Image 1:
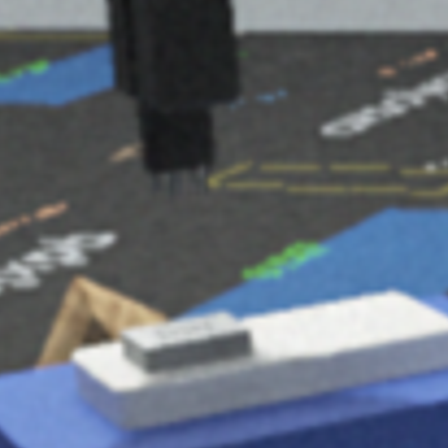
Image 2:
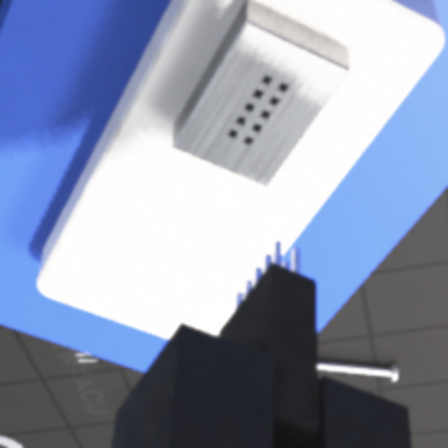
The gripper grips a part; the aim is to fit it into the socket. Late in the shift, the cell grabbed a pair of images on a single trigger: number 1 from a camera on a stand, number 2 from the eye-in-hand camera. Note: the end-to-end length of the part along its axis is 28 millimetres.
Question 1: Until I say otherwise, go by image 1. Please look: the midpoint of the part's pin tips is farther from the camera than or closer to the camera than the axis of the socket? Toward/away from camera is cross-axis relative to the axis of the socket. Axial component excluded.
Farther
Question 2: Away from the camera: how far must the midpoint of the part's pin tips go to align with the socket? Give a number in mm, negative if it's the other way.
-4.0
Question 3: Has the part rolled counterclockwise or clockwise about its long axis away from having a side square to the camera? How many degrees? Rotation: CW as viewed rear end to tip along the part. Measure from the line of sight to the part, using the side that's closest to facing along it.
Can't tell exactly from this view: somewhere between 9 degrees counterclockwise and 48 degrees counterclockwise. I'd look again from closer, or from another side.
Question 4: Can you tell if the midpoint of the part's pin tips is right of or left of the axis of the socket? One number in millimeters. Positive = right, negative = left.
2.2
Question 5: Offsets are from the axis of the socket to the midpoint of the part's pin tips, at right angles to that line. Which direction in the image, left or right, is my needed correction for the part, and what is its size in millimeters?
Left, 2.2 mm
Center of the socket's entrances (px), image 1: [185, 329]
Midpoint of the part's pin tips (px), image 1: [182, 195]
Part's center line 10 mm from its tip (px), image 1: [177, 147]
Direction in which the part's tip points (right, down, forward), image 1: [0.05, 0.95, 0.32]
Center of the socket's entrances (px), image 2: [257, 111]
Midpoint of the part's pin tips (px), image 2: [266, 272]
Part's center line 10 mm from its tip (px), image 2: [265, 330]
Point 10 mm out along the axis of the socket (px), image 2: [257, 156]
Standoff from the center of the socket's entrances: 27.5 mm
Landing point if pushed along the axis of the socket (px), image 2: [266, 137]
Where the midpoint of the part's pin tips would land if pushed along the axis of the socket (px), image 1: [195, 324]
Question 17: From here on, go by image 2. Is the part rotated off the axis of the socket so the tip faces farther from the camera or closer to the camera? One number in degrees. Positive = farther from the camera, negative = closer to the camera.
1
